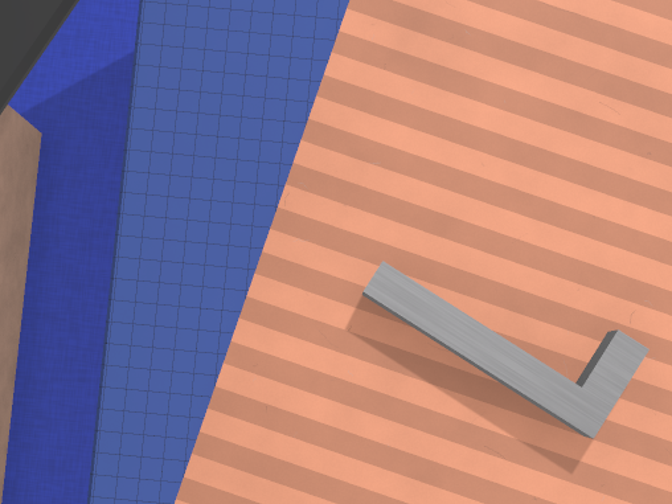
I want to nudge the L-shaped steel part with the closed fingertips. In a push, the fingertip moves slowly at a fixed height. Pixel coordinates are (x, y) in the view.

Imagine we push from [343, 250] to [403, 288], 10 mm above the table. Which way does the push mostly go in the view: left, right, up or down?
right

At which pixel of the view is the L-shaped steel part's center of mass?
[510, 353]

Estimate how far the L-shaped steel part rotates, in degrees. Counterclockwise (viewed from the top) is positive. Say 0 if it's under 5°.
0
